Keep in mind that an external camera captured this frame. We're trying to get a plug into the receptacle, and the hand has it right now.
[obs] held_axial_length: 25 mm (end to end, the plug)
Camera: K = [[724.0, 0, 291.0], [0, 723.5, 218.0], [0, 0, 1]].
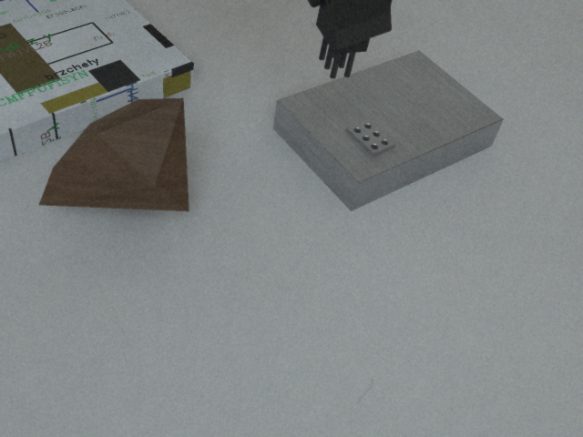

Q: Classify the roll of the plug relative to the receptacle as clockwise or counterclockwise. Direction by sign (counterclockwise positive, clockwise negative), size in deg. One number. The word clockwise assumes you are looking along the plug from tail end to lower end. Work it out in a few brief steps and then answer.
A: Across its lower end, its midline runs from (325, 67) to (343, 66)
Matched to the receptacle, that would run from (326, 69) to (341, 64)
So it's rolled about 16° clockwise
Answer: -16
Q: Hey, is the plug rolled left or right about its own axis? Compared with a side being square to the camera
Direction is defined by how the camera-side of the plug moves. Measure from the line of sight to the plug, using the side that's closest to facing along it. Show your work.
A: Across its lower end, its midline runs from (325, 67) to (343, 66)
Square to the camera, that would run from (324, 64) to (343, 69)
So it's rolled about 29° right
Answer: Right
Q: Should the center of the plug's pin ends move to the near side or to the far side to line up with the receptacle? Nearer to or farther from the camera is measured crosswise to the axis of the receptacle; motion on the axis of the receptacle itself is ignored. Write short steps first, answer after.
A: Lower end at (334, 67), receptacle at (371, 136)
Gap along the axis ≈ 34.5 mm
Pushed straight in, it lands at (318, 144)
Its miss has a component of 19.7 px to the near side
Scale that way ≈ 1.77 px/mm
Offset = 19.7 / 1.77 = 11.1 mm
Answer: Far side
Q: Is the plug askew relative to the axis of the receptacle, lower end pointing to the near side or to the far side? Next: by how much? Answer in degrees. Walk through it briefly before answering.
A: Lower end at (334, 67)
10 mm back along its center line: (340, 41)
If it were straight, that would be at (339, 41)
The difference has a component of 0.5 px to the far side
At about 1.78 px/mm, that's 0.5 / 1.78 = 0.3 mm
Its tail end leans asin(0.3 / 10) = 2° that way, so its lower end points to the near side
Answer: Near side, 2 degrees
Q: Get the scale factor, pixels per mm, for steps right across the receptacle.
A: 2.7
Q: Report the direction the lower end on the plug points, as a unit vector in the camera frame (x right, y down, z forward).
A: [-0.15, 0.68, 0.72]
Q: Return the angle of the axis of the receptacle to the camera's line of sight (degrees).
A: 50 degrees
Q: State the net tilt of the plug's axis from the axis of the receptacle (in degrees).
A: 2 degrees
